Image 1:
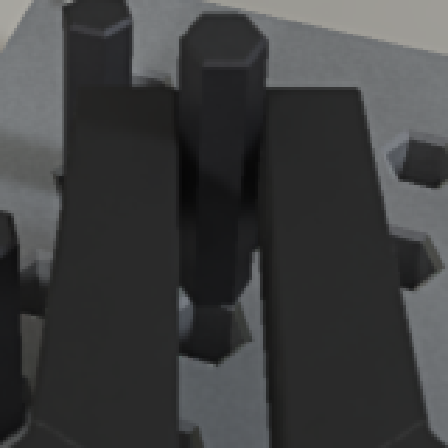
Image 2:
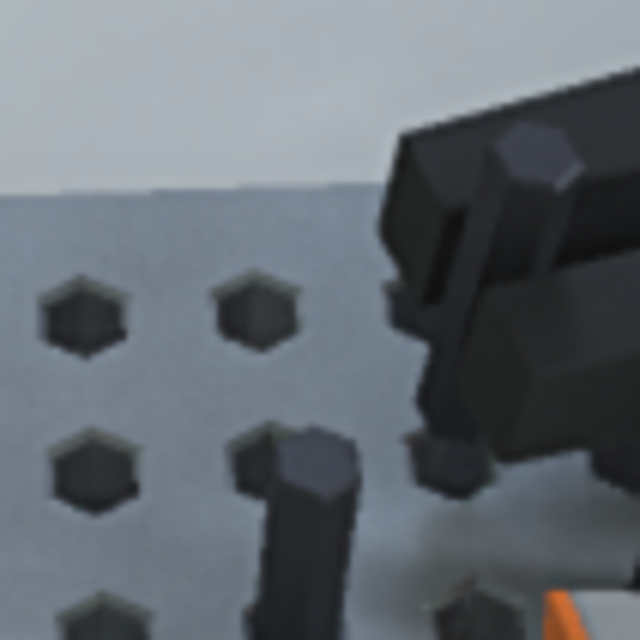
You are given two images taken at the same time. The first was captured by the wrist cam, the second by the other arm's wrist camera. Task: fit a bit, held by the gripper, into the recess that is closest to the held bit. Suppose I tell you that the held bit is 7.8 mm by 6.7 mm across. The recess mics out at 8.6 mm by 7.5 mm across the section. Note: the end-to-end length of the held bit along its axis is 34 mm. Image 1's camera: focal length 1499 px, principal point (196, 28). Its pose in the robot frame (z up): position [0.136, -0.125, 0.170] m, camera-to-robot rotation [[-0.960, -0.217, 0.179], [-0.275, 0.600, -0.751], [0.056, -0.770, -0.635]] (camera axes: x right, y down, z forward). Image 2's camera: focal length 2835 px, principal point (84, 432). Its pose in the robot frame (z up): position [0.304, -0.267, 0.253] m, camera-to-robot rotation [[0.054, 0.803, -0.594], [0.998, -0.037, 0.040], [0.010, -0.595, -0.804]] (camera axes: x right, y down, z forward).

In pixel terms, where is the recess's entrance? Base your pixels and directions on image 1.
(204, 327)

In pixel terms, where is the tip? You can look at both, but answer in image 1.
(212, 282)

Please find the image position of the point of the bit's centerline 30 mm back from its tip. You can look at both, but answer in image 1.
(222, 72)

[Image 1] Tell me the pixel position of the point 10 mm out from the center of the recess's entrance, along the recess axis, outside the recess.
(210, 262)

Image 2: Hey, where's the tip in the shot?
(455, 413)

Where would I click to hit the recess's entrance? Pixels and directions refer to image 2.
(455, 459)

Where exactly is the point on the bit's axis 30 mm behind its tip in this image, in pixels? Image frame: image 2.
(526, 189)

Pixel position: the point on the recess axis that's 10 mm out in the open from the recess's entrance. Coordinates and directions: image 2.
(468, 391)

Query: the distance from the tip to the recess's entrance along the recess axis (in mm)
6.4 mm

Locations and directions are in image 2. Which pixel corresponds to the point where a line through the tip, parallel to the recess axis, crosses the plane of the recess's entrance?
(447, 456)

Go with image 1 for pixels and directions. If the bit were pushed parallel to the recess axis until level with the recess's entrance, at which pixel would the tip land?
(208, 323)

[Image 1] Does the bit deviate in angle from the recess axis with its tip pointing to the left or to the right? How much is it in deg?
right, 2°

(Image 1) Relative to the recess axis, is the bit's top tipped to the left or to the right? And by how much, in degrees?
left, 2°

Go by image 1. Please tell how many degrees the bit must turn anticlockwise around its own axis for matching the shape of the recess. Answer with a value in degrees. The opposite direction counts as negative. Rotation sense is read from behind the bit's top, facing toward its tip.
-17

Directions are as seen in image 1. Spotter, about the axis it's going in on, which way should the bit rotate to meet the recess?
Clockwise

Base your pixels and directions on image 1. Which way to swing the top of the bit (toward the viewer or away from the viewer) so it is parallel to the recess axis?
away

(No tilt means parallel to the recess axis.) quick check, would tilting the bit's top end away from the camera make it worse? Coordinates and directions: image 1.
no
